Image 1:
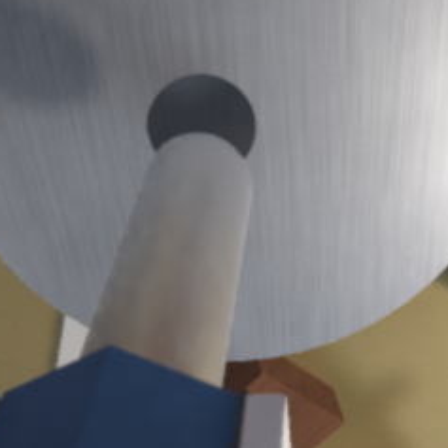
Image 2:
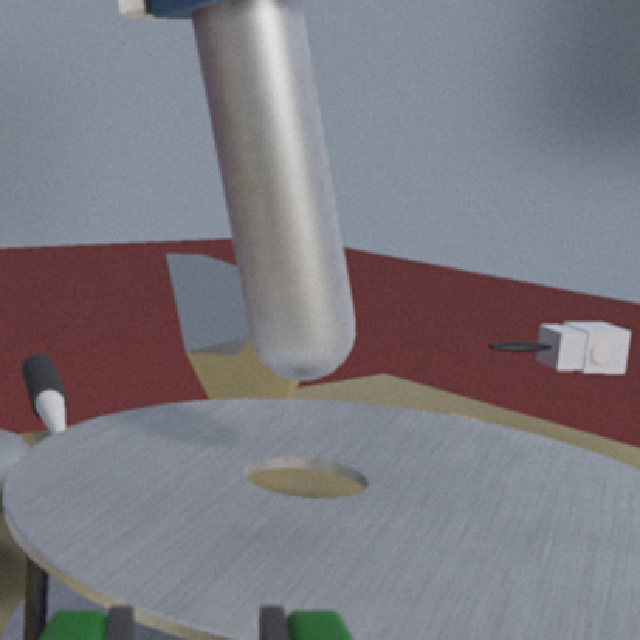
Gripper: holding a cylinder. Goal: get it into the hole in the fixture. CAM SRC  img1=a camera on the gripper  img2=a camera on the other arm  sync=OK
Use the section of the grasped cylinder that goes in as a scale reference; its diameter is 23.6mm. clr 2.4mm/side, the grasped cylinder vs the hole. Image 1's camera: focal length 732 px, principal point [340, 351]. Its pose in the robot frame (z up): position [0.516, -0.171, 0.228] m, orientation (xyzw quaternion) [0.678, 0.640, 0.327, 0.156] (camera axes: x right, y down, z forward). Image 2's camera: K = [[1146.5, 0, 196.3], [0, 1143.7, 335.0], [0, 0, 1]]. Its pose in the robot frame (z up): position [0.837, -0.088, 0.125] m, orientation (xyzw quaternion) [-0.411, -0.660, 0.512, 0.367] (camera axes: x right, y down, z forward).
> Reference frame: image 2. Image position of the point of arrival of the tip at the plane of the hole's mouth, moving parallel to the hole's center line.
[303, 473]

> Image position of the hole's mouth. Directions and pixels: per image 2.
[306, 476]

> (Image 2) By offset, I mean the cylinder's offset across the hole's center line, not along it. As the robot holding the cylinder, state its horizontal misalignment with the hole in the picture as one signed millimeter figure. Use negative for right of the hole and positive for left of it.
+0.8 mm

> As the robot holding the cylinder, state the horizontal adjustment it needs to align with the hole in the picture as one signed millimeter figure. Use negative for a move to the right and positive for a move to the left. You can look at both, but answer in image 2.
-0.8 mm

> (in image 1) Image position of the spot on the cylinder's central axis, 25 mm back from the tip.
[190, 220]

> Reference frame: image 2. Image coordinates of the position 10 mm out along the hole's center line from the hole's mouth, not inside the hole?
[309, 434]

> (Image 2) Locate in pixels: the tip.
[311, 377]

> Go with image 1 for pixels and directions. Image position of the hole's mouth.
[202, 128]

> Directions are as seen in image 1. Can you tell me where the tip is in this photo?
[206, 160]

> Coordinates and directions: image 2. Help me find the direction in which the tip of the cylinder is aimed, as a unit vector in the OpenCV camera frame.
[0.19, 0.97, 0.18]

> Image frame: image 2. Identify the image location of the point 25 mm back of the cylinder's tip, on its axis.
[292, 269]

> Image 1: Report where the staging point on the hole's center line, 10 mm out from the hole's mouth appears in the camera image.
[206, 144]

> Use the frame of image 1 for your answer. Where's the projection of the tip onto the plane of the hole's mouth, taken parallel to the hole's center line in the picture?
[196, 122]

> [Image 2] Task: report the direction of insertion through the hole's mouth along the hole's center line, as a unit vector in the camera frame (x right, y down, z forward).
[-0.06, 0.98, 0.21]

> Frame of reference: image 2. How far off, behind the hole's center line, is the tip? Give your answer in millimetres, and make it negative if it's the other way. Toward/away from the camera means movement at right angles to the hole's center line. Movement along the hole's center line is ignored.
2.1

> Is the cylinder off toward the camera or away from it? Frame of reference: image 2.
away

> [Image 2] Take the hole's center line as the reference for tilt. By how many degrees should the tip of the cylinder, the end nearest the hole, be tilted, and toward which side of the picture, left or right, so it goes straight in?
15° to the left

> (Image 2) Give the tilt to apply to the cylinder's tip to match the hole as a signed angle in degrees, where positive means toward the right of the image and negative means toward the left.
-15°

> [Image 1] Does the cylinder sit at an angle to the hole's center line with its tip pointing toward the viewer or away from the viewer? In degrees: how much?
toward, 2 deg

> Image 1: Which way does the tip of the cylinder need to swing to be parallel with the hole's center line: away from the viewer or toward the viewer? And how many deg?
away, 2 deg

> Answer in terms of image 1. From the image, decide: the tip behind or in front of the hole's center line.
in front
